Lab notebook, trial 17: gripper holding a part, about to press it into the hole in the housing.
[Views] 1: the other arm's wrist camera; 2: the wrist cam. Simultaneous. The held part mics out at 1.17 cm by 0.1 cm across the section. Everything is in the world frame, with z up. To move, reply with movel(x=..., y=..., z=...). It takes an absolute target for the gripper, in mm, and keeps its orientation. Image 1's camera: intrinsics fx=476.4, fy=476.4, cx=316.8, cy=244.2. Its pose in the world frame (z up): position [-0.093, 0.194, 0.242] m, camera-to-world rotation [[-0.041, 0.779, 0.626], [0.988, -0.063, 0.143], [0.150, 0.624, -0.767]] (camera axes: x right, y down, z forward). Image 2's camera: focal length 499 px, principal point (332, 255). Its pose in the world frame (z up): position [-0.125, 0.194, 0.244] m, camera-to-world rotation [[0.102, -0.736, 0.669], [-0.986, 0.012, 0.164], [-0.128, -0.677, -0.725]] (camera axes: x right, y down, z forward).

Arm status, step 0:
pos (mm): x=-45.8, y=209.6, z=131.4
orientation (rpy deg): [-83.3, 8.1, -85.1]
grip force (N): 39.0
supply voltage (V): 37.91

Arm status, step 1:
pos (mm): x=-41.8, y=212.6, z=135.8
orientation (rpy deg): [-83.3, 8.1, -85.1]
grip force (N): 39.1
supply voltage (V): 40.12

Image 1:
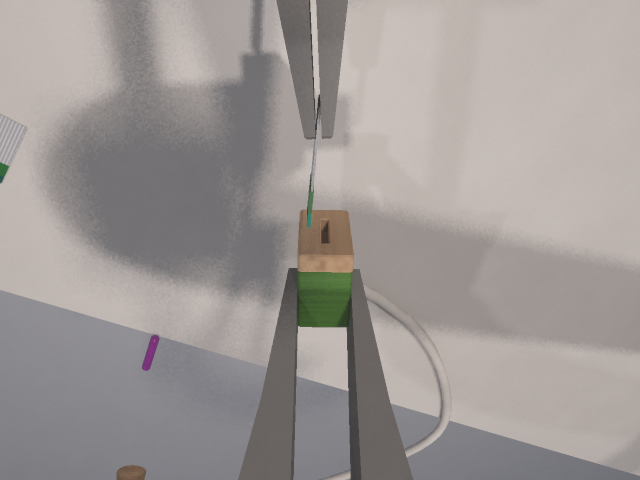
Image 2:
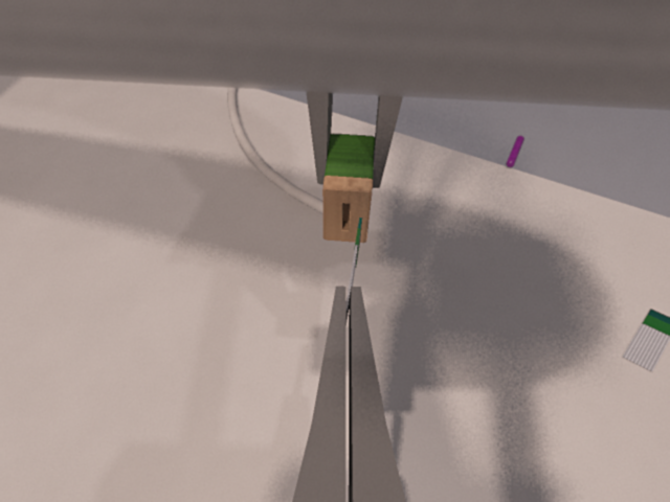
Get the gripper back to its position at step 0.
movel(x=-45.8, y=209.6, z=131.4)
